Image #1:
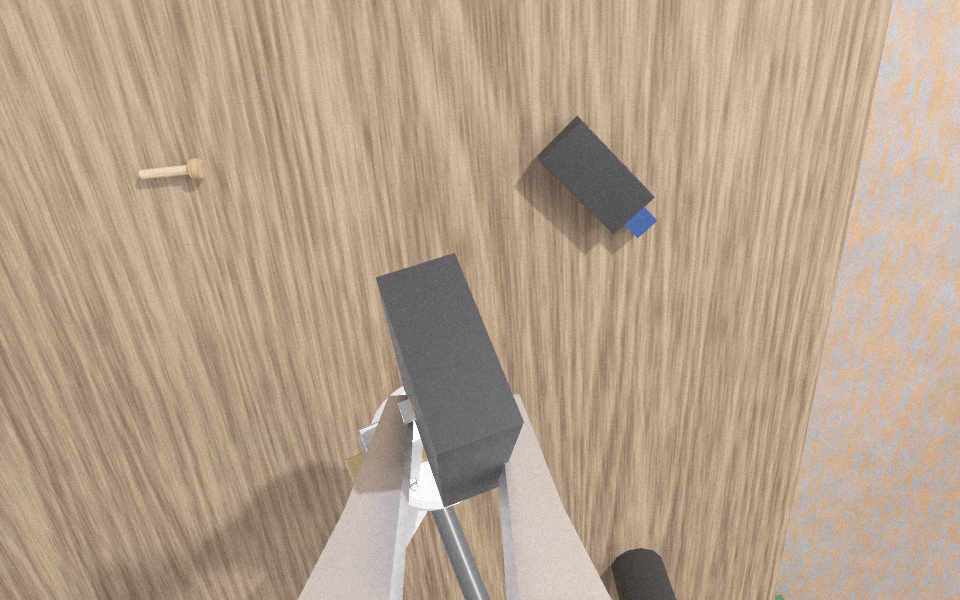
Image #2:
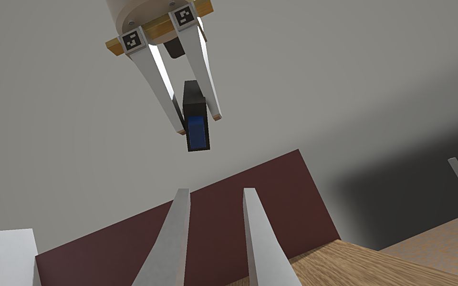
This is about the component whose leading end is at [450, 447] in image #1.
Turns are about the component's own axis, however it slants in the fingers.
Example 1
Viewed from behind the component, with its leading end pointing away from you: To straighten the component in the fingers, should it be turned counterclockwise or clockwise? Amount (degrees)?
clockwise, 20 deg

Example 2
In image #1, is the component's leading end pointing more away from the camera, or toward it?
away

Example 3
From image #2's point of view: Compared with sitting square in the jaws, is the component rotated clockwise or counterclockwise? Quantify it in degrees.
clockwise, 20 deg
